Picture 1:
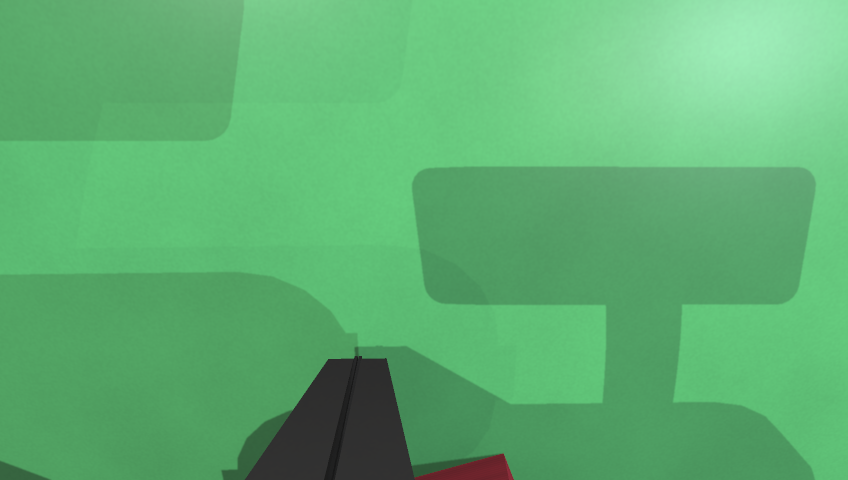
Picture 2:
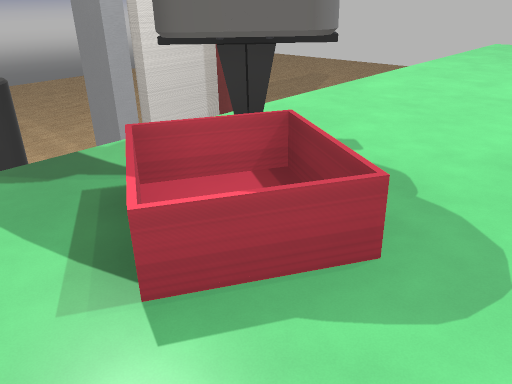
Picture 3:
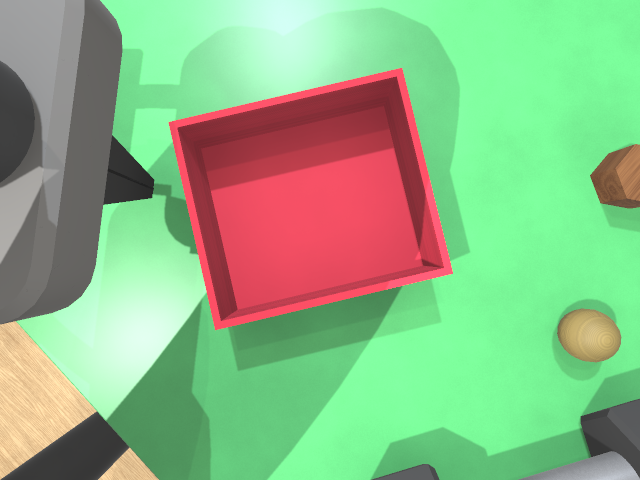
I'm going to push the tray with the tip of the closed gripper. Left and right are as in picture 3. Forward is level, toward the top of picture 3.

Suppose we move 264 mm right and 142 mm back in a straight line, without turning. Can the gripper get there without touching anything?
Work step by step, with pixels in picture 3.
Path of the gripper's tip: (140, 187) to (567, 417)
Height above the table: 9 mm to 9 mm
After 31 mm, a finger hits the tray at (182, 183).
Answer: No.
